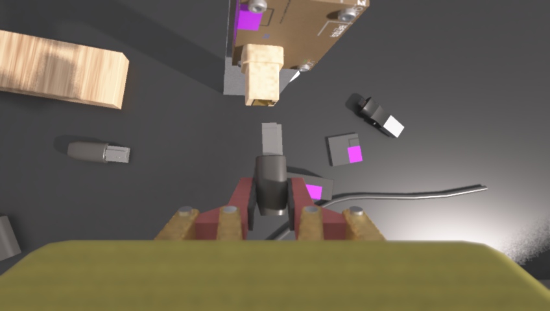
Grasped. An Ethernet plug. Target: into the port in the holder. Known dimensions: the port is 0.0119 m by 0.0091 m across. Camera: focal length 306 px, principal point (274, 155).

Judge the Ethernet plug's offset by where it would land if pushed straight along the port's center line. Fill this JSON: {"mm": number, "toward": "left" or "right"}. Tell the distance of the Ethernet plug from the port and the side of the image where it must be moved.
{"mm": 3.8, "toward": "left"}

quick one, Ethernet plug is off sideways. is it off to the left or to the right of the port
to the right

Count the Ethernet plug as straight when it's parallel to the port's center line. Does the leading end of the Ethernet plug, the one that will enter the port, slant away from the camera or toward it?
away

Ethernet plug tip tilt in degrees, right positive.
-2
